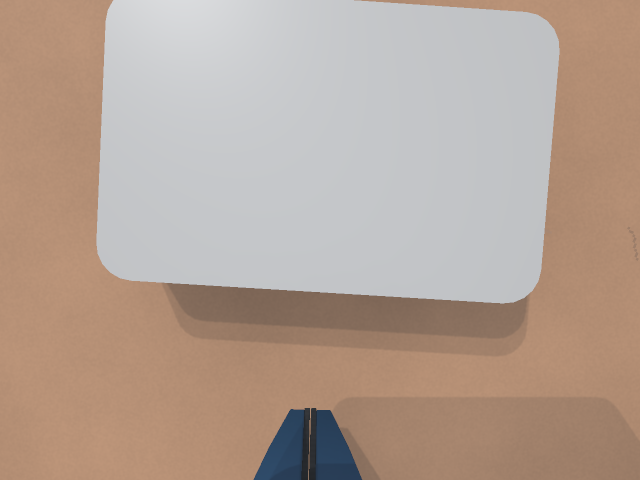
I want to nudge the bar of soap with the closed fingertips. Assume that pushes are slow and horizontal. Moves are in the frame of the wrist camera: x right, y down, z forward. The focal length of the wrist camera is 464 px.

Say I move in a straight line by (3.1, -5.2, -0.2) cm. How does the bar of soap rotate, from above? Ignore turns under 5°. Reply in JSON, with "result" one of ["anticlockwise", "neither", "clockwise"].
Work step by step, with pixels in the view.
The push goes from (309, 427) to (456, 187).
In the view, it goes mostly up.
The center of mass is at (325, 156).
The push's line passes right of the center of mass.
Pushing up, right of the center of mass, turns it counterclockwise.
Answer: {"result": "anticlockwise"}
